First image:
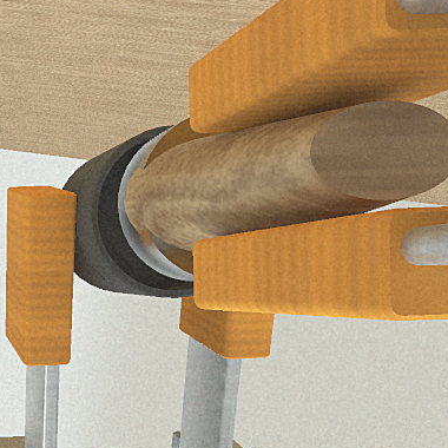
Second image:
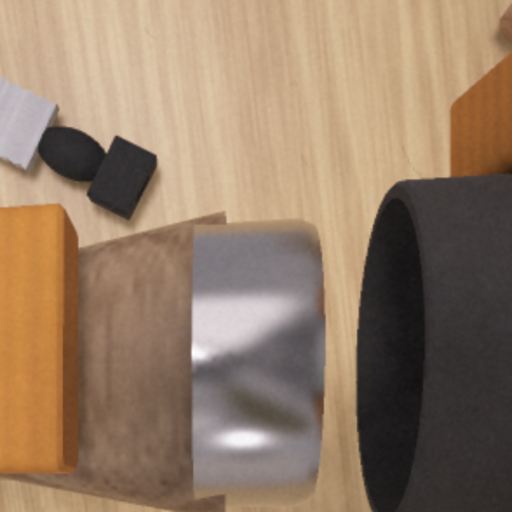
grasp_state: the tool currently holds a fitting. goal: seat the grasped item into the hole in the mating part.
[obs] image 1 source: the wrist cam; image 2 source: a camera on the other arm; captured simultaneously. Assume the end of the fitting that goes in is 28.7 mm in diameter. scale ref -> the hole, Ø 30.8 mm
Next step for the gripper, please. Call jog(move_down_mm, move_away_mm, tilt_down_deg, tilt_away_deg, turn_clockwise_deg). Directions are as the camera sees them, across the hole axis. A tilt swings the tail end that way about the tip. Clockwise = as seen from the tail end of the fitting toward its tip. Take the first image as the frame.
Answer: jog(0.9, -0.1, 2, 0, 0)
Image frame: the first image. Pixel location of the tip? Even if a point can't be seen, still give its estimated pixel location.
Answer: (192, 204)
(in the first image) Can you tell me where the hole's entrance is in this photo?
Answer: (175, 212)
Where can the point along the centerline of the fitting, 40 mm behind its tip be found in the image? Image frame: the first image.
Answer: (347, 161)
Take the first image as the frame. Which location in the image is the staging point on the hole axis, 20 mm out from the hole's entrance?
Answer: (230, 201)
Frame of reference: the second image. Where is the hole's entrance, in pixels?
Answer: (385, 361)
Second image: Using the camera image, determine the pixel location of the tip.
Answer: (310, 364)
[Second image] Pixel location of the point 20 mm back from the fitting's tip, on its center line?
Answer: (111, 370)
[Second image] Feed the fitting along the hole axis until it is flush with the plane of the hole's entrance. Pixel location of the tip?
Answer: (384, 362)
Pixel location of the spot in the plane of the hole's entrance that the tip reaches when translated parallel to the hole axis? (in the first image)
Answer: (175, 207)
